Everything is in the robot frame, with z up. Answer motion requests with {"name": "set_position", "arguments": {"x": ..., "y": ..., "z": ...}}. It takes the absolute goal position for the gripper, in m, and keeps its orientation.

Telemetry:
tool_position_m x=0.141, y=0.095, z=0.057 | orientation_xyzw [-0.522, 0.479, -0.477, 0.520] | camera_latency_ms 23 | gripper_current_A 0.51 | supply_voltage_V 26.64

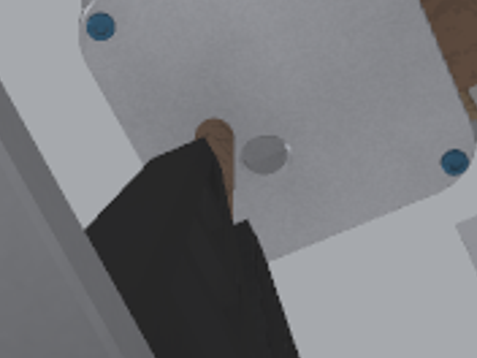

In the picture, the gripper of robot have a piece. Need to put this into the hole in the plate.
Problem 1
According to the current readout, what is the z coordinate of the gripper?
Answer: 0.057 m

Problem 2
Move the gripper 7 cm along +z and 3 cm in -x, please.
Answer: {"name": "set_position", "arguments": {"x": 0.111, "y": 0.095, "z": 0.127}}
